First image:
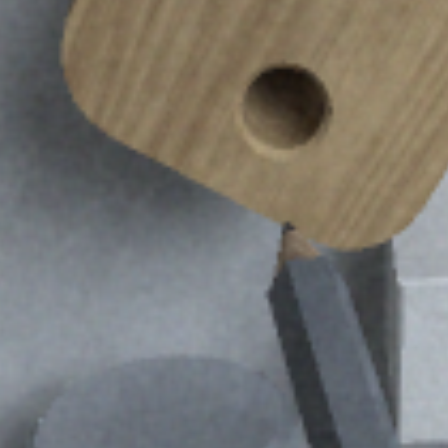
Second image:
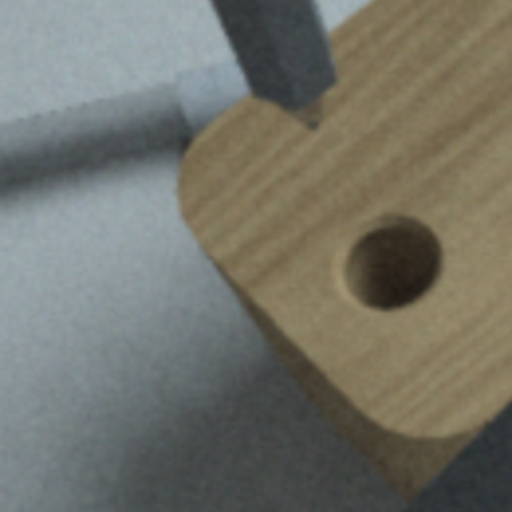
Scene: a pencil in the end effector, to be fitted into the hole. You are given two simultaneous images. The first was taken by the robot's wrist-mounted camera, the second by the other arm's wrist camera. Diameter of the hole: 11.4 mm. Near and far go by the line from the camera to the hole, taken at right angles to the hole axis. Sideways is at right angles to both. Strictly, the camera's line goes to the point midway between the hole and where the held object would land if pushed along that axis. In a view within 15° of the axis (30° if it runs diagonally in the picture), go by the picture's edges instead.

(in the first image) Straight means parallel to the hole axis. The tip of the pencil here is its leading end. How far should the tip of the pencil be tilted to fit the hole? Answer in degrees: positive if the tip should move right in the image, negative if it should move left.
+9°

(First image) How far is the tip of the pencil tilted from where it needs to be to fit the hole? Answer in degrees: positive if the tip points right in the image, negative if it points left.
-9°

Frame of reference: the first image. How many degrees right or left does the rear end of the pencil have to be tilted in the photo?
9° left.

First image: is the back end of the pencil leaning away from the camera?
yes

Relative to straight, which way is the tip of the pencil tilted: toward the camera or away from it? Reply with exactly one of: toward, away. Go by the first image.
toward

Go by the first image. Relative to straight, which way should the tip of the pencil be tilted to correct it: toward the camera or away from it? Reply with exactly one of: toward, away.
away
